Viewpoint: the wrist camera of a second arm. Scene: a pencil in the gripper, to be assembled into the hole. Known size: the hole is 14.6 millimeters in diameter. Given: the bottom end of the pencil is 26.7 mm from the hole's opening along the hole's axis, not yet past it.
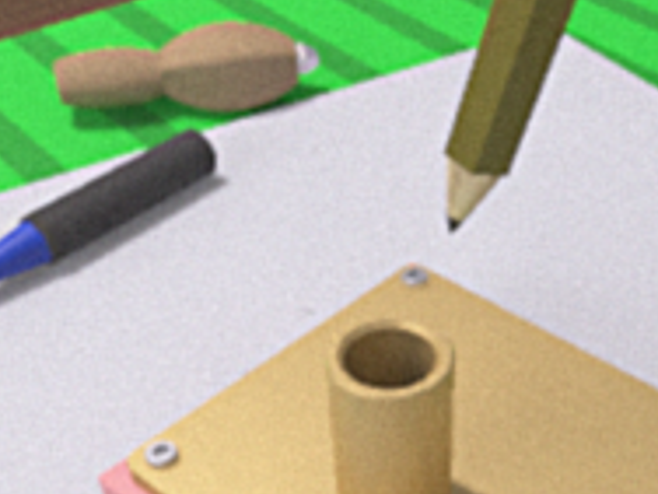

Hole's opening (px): (389, 353)
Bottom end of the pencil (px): (450, 231)
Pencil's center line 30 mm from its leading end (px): (526, 23)
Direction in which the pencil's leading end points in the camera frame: [-0.28, 0.66, 0.69]
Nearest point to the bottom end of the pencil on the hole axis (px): (385, 205)
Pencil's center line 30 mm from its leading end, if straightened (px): (455, 8)
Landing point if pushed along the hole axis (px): (448, 380)

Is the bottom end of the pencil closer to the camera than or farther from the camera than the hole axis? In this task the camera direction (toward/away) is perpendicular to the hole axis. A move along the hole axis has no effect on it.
Closer

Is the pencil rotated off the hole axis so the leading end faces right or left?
Left

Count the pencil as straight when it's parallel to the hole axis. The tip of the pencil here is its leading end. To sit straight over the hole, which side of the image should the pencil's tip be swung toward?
Right
